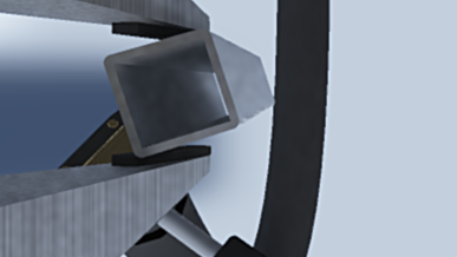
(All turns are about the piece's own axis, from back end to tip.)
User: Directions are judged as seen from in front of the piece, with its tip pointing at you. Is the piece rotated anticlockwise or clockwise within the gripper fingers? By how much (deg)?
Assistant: clockwise, 17.5 degrees
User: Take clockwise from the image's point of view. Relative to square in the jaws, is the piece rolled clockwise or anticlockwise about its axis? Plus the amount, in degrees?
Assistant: anticlockwise, 17.5 degrees
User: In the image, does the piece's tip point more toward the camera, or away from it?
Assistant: away
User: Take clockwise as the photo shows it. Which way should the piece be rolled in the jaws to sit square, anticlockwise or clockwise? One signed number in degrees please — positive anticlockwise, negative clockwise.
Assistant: -17.5
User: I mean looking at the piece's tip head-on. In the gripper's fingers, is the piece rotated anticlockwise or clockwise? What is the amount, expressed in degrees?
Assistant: clockwise, 17.5 degrees
